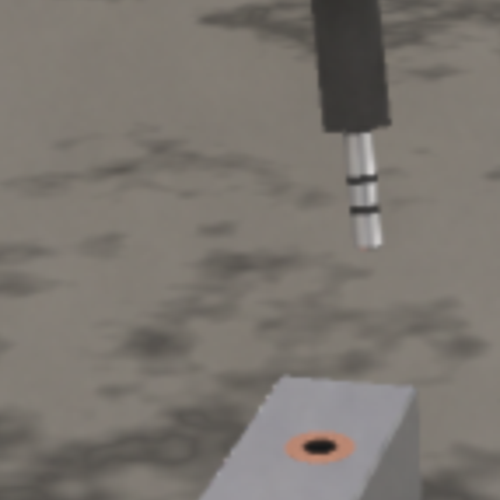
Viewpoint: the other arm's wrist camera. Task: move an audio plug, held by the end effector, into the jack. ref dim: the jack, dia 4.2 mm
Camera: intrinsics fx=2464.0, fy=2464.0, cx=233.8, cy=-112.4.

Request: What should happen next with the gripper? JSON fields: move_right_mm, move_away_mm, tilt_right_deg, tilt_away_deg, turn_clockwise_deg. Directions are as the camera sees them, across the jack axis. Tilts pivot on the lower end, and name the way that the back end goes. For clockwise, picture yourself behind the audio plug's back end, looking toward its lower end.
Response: {"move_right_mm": -6.5, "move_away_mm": 0.3, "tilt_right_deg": 3, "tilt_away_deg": -14, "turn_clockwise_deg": 0}
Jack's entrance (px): (319, 447)
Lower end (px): (368, 249)
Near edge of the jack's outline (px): (319, 455)
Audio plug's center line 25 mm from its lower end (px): (348, 33)
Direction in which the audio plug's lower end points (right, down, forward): [0.09, 1.00, -0.03]
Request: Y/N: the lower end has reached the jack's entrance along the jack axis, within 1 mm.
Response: No
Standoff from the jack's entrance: 24.6 mm
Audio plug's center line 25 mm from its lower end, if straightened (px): (361, 41)
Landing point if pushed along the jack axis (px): (375, 446)
